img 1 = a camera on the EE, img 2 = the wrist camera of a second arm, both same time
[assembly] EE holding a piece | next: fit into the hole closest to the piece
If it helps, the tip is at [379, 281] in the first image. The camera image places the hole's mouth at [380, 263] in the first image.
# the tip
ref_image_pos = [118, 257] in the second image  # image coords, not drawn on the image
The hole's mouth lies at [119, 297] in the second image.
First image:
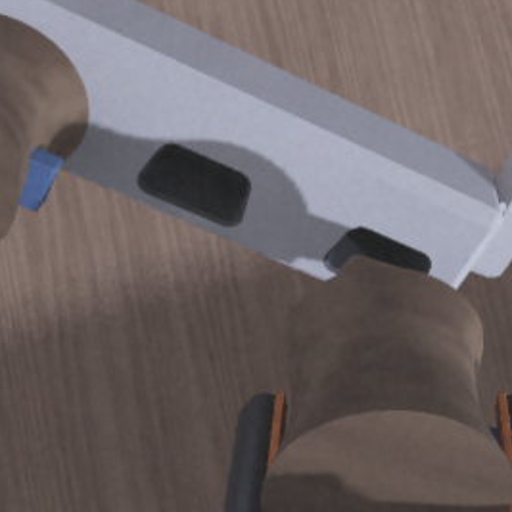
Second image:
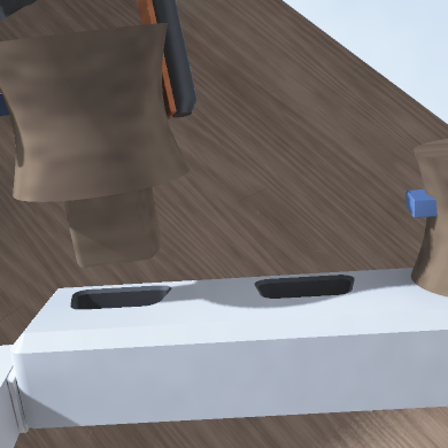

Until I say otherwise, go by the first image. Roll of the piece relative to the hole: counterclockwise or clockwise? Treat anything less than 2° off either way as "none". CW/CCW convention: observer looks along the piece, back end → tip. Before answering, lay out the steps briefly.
Across its tip, its midline runs from [338, 268] to [419, 294]
Matched to the hole, that would run from [339, 265] to [418, 296]
So it's rolled about 4° counterclockwise
So: counterclockwise

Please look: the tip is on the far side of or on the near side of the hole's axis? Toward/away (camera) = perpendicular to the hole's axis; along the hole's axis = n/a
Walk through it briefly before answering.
The first image: tip at [379, 281], hole at [380, 263]
The second image: tip at [118, 257], hole at [119, 297]
Let g be the gap along the axis, d the offset away from the first image's camera, and s the offset to the right in the first image
s ≈ -0.1 mm
In the first image it looks 2.6 mm out along the axis: 0.62 g + 0.78 d = 2.6
In the second image it looks 6.7 mm out along the axis: 0.95 g + 0.31 d - 0.08 s = 6.7
Solving: g = 8.0 mm, d = -3.1 mm
So: near side

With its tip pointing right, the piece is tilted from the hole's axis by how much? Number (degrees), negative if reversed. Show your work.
Tip at [379, 281]
30 mm back along its center line: [388, 459]
If it were straight, that would be at [376, 455]
The difference has a component of 12.3 px right
At about 8.59 px/mm, that's 12.3 / 8.59 = 1.4 mm
Its back end leans asin(1.4 / 30) = 3° that way, so its tip points left
So: -3
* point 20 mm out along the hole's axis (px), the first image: [378, 356]
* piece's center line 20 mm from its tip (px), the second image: [93, 136]
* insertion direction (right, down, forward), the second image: [0.06, 0.92, 0.40]
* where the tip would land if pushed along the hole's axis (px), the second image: [124, 301]
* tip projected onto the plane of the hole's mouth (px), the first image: [380, 248]

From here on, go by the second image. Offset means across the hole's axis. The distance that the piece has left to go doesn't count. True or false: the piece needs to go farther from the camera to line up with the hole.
True
